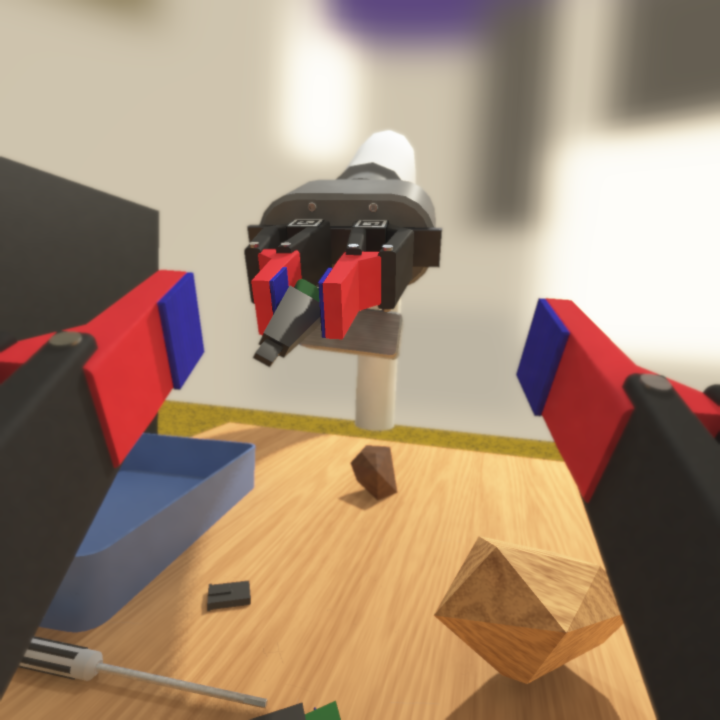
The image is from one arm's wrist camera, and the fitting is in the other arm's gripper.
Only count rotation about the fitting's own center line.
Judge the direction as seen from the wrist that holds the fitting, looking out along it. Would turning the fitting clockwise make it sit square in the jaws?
yes

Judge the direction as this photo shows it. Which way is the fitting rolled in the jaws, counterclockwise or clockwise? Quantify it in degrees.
clockwise, 29°

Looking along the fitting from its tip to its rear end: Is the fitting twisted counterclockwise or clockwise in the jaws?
clockwise
